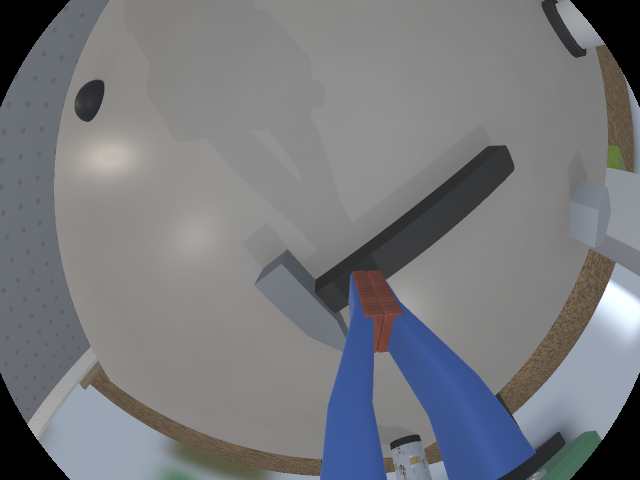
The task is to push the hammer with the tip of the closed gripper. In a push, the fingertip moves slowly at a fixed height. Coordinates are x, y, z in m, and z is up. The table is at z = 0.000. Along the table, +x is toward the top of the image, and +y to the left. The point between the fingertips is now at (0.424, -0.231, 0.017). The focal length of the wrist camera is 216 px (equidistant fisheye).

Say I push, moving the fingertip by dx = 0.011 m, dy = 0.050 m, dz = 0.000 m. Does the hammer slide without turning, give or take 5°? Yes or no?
No

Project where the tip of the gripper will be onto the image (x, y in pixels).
(275, 271)

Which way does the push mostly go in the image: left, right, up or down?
left

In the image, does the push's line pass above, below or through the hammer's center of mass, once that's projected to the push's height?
Above it
